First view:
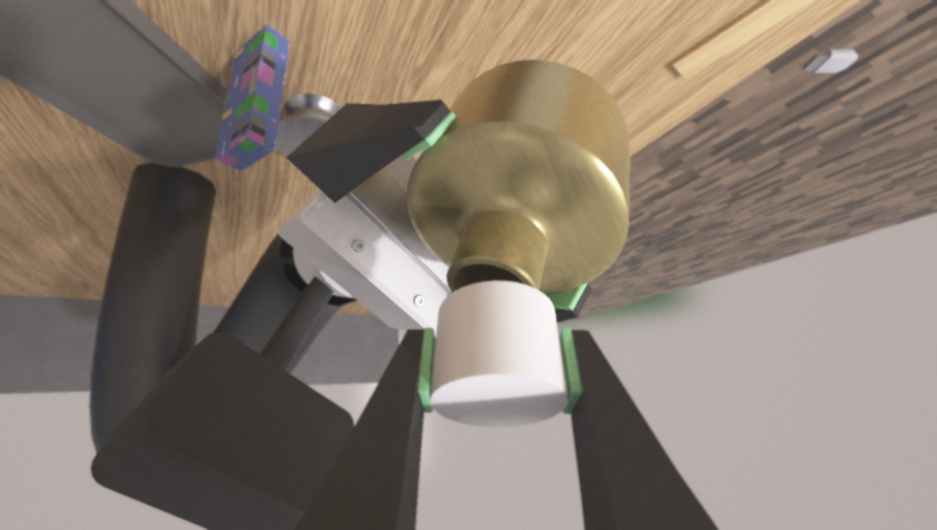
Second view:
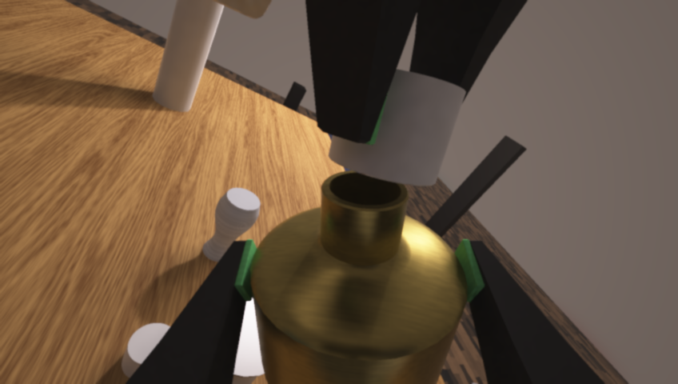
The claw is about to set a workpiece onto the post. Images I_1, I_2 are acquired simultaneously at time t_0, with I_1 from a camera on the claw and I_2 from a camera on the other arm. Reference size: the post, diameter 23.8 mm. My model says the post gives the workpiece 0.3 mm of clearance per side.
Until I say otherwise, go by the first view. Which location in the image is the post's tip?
(490, 290)

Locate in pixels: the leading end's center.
(495, 316)

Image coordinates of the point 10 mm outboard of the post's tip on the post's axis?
(480, 322)

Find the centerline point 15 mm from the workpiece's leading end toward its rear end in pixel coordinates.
(497, 373)

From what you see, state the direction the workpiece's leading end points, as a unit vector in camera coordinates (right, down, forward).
[0.01, -0.76, 0.66]

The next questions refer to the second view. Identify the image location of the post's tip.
(365, 186)

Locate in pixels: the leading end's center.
(381, 168)

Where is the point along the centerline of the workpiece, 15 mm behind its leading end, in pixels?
(396, 110)

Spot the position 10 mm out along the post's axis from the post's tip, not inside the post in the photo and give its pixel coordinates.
(368, 152)

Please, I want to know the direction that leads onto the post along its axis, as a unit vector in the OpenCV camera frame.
[-0.05, 0.88, 0.47]

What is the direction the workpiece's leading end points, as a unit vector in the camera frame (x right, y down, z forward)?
[-0.22, 0.93, 0.28]

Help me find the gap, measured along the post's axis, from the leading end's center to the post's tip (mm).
5.6

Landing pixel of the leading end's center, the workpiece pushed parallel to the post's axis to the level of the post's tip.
(378, 186)

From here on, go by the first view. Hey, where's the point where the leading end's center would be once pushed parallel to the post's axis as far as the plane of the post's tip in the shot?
(500, 298)

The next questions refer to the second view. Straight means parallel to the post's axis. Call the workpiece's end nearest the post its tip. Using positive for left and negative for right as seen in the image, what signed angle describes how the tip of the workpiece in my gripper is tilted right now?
8°

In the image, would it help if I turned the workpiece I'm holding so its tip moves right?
Yes

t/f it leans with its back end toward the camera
false

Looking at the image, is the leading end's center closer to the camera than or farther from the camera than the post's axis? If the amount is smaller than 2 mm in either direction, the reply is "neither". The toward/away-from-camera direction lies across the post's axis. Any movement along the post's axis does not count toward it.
neither

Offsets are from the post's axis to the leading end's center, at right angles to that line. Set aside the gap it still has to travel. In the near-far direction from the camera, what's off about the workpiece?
It's too far from the camera.

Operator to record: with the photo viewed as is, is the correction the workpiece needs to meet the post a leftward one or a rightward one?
Leftward

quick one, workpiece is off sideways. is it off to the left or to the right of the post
to the right

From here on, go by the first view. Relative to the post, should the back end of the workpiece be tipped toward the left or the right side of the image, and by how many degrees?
Toward the left side, 15 degrees

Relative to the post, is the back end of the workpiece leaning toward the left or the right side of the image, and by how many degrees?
Toward the right side, 15 degrees
